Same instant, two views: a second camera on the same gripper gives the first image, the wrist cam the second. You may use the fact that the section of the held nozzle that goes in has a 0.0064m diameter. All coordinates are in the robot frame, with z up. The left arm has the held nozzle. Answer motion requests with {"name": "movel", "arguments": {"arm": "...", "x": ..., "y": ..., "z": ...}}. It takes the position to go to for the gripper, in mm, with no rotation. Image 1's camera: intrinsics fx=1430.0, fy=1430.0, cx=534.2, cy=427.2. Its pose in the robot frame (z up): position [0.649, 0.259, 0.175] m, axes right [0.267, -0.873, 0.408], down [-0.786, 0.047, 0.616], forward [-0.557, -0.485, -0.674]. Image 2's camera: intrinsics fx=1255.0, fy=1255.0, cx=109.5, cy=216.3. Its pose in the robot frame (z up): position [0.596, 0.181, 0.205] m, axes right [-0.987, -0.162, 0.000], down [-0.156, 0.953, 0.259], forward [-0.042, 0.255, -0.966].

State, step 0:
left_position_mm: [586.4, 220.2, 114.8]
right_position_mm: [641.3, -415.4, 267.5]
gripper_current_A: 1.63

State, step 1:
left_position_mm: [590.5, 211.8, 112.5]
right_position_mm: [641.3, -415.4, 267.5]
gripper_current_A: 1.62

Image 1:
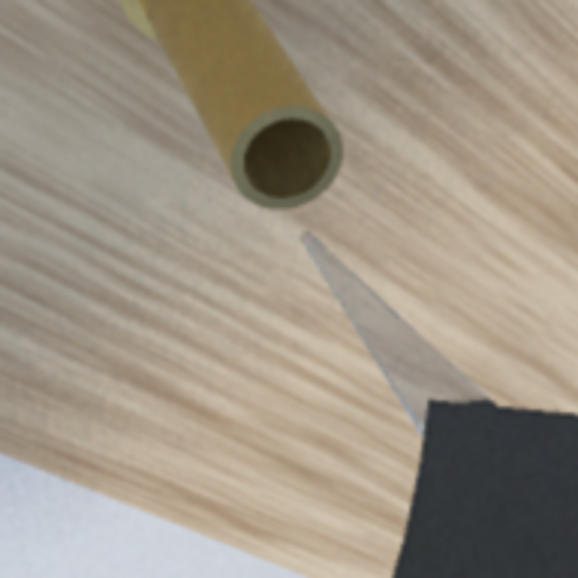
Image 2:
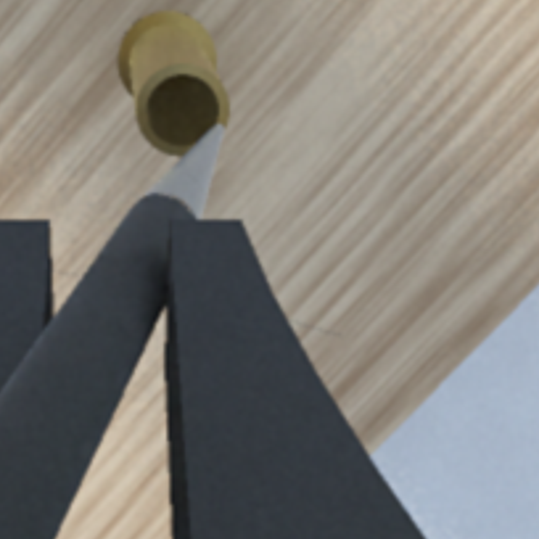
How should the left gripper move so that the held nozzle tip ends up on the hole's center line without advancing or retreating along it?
{"name": "movel", "arguments": {"arm": "left", "x": 594.5, "y": 211.8, "z": 112.5}}
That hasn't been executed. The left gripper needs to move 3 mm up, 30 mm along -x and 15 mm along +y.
{"name": "movel", "arguments": {"arm": "left", "x": 560.5, "y": 226.8, "z": 115.5}}
